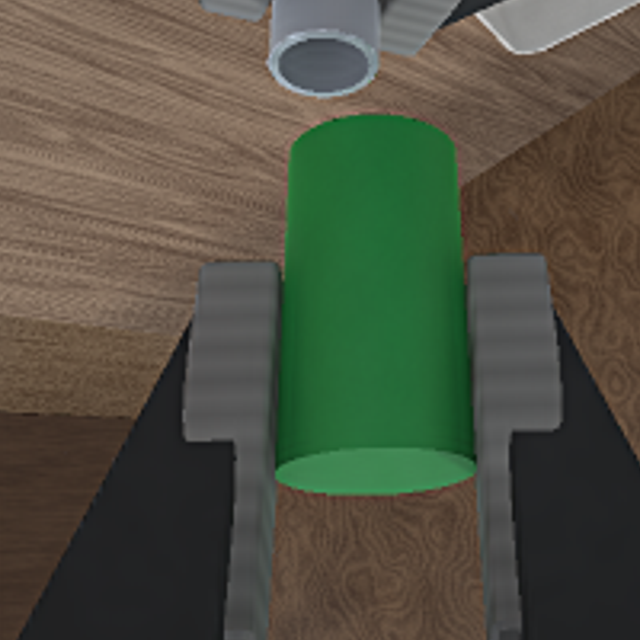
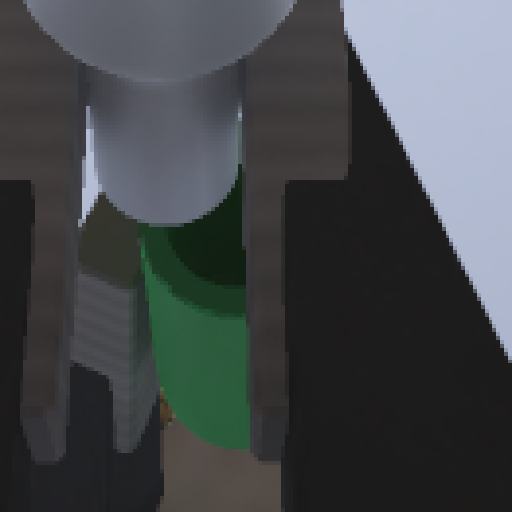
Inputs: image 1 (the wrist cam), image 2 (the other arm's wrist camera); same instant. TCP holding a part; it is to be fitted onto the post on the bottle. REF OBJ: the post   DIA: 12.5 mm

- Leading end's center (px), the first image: (372, 153)
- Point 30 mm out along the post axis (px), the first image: (314, 327)
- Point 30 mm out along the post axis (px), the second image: (171, 331)
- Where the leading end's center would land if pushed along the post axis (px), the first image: (372, 80)
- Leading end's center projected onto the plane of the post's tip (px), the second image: (238, 148)
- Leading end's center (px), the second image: (236, 211)
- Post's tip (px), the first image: (323, 66)
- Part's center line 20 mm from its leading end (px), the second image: (239, 306)
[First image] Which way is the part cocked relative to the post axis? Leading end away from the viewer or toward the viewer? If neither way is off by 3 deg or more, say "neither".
Toward
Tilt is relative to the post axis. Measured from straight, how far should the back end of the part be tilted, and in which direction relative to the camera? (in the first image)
5°, toward the camera
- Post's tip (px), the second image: (166, 156)
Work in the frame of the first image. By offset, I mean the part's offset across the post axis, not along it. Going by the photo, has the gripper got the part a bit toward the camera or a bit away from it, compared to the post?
A bit away from the camera, 2.7 mm.
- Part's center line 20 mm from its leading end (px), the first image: (374, 342)
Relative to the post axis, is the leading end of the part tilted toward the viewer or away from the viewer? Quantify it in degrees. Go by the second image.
4 deg toward
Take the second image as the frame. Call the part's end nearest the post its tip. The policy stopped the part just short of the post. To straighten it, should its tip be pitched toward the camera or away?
Its tip should be pitched away from the camera.
